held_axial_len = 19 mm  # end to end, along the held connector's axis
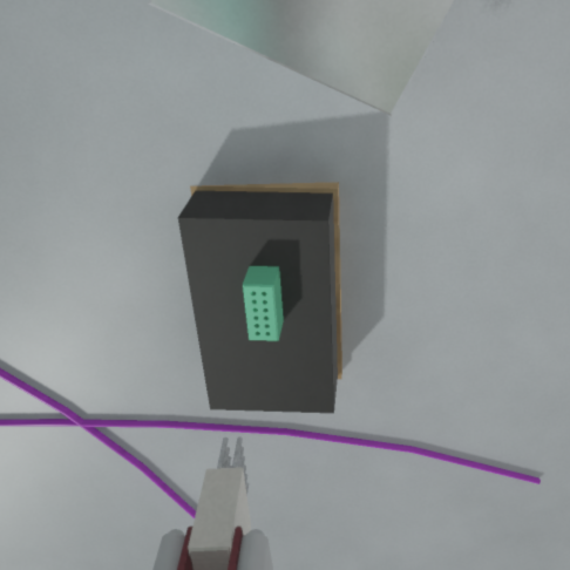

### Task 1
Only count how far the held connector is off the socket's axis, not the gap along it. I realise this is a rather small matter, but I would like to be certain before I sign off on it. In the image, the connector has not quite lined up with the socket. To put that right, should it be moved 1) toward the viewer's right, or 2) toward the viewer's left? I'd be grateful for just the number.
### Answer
2
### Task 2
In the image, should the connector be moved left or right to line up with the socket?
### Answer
Left
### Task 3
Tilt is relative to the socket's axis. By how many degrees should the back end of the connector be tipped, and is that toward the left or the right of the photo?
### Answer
4°, toward the left.
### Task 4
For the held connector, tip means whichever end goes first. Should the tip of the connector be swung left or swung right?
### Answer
It should be swung right.
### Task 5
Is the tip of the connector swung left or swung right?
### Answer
It's swung left.
